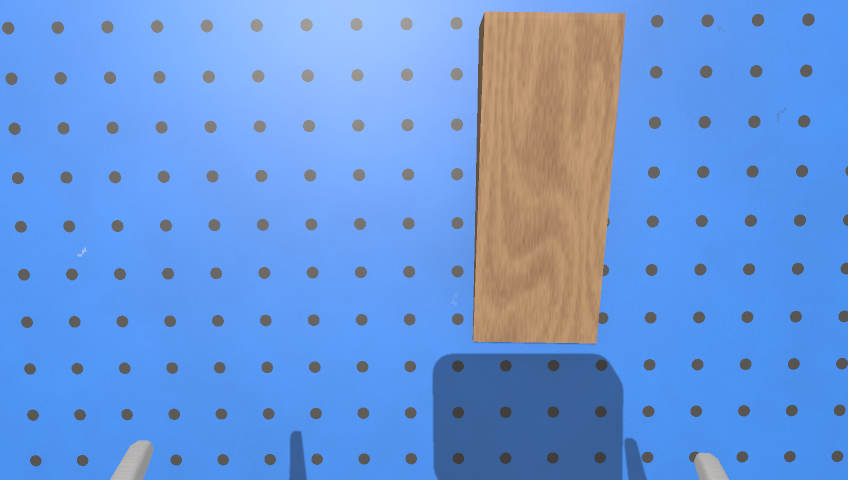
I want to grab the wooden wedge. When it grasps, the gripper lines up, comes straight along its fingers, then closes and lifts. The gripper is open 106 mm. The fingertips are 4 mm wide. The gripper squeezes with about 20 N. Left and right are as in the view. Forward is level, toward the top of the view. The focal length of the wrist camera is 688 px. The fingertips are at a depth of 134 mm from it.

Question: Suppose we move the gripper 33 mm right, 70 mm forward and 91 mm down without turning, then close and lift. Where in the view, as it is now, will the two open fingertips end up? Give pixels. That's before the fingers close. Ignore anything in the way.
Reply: (362, 120) and (696, 126)

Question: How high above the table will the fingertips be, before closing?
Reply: 10 mm

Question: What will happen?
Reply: It's held firmly, and lifts cleanly.

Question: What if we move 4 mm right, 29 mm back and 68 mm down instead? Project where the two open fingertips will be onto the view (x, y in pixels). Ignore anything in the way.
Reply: (262, 452) and (618, 459)
